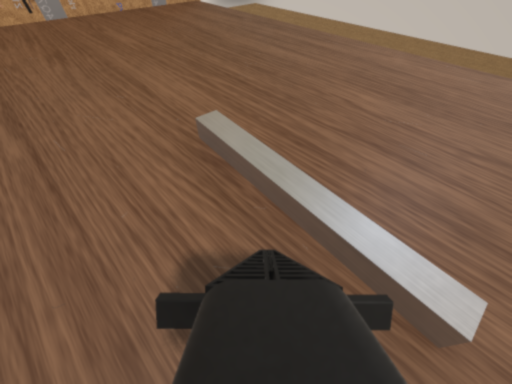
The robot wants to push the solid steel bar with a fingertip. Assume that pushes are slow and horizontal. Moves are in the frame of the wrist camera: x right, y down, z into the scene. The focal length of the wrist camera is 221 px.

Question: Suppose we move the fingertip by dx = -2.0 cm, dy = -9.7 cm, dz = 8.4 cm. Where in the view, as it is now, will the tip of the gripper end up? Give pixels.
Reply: (243, 141)

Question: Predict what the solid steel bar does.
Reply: It slides, and turns clockwise by about 10° (seen from above).

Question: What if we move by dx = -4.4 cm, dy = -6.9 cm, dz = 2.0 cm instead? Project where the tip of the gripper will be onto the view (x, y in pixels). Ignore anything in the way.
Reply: (207, 159)
